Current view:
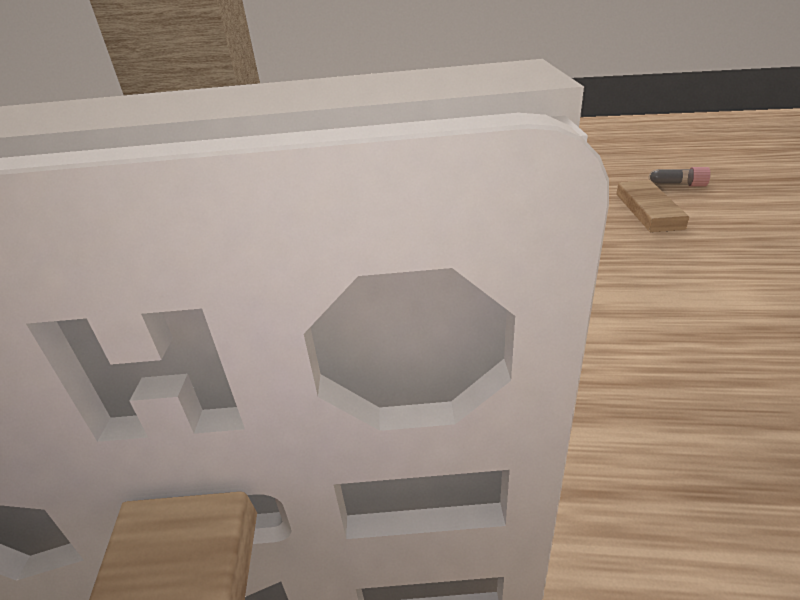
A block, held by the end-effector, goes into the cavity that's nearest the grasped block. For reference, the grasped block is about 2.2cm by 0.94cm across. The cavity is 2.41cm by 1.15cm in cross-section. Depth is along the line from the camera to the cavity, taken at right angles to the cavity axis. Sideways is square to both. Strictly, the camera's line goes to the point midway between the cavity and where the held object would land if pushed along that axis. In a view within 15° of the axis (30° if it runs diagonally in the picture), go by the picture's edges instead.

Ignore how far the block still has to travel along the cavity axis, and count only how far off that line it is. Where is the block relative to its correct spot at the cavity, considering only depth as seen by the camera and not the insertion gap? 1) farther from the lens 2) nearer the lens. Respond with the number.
2

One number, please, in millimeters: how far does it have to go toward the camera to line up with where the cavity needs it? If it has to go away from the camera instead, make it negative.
-5.1 mm

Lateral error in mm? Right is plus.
-4.5 mm

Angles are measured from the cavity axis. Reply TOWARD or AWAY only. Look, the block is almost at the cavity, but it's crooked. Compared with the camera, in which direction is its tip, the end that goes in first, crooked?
TOWARD

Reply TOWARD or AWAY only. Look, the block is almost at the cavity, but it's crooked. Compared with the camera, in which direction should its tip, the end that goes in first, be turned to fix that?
AWAY

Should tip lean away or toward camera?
away

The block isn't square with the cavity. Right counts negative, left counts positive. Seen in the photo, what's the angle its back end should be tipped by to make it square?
3.9°

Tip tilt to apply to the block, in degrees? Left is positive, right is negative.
-3.9°
